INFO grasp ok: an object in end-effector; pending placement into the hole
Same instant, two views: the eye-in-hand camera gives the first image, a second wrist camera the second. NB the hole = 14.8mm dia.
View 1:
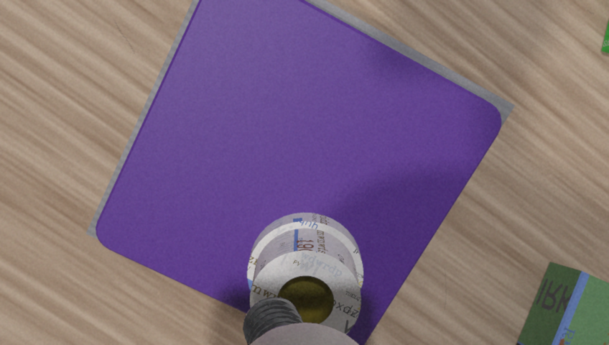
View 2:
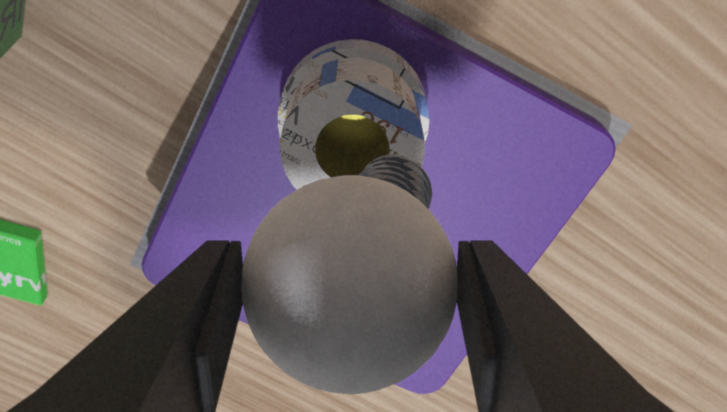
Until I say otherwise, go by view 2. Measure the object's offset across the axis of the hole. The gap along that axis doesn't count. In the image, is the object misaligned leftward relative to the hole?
No
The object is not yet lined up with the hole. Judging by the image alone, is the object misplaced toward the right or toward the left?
Toward the right
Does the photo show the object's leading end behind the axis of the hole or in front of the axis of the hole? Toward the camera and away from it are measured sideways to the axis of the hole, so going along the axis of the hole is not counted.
Behind
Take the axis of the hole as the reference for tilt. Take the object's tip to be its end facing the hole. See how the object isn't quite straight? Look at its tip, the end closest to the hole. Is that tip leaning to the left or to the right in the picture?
Right
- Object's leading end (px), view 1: (271, 322)
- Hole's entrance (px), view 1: (305, 301)
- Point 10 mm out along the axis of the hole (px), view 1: (305, 321)
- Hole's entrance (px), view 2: (352, 150)
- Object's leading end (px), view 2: (395, 187)
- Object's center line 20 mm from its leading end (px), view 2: (369, 241)
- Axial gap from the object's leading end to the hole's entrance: 13 mm
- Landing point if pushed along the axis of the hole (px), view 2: (393, 158)
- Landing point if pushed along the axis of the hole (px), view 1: (273, 295)
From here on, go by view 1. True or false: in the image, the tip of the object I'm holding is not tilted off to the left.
False
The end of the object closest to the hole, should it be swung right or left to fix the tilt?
It should be swung right.
